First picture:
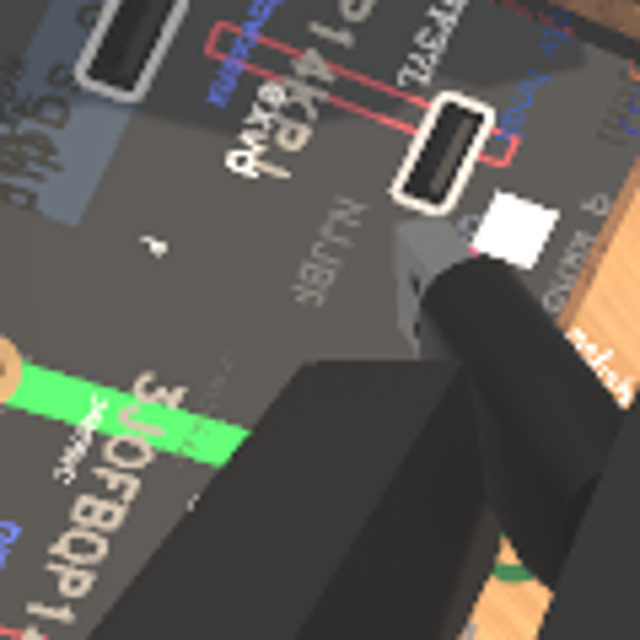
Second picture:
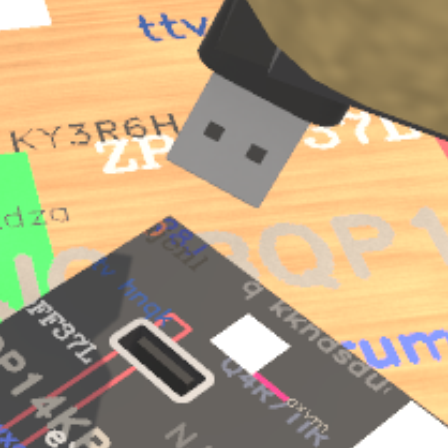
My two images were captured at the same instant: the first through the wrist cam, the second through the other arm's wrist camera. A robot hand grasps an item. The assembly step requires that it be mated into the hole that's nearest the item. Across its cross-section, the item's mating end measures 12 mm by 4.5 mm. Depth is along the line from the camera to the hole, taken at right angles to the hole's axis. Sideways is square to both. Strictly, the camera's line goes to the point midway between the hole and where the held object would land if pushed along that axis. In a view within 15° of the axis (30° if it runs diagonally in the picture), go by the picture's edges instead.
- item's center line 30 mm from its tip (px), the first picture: [550, 454]
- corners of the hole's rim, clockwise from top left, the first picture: [445, 99], [486, 115], [441, 208], [399, 193]

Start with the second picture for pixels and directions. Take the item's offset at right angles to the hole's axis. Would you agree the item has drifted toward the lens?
No

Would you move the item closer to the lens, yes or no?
Yes

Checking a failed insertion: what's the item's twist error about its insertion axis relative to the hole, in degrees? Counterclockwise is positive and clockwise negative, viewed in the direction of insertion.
27.0°

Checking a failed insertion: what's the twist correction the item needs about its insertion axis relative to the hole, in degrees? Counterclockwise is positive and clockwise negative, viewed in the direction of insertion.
-27.0°
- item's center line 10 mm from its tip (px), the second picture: [256, 105]
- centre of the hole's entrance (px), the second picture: [161, 359]

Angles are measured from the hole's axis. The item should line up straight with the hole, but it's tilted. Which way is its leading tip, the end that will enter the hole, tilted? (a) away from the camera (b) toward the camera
b

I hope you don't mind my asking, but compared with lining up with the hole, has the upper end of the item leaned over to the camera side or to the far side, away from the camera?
Far side
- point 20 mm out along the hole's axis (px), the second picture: [175, 259]

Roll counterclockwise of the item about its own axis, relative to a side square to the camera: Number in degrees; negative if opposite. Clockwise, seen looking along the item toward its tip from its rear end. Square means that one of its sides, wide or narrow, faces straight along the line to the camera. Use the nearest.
0.4
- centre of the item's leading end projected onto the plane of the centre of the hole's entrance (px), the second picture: [183, 357]
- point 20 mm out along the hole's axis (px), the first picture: [419, 203]
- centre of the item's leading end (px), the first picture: [420, 269]
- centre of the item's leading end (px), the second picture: [213, 179]
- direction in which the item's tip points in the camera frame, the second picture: [-0.38, 0.81, 0.45]
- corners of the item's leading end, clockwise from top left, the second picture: [171, 149], [262, 198], [257, 210], [164, 159]
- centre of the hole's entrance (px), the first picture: [443, 154]
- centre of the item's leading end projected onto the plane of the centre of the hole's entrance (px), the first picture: [459, 175]

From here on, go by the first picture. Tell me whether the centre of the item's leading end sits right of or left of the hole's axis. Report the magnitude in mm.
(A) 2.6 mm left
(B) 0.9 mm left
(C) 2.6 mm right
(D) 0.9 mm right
C

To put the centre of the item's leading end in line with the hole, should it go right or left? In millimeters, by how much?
left, 2.6 mm

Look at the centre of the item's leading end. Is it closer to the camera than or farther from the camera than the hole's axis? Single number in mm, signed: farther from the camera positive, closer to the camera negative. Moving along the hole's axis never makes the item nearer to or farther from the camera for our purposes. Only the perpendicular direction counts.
1.8

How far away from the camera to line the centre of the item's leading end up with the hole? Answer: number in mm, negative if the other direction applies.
-1.8
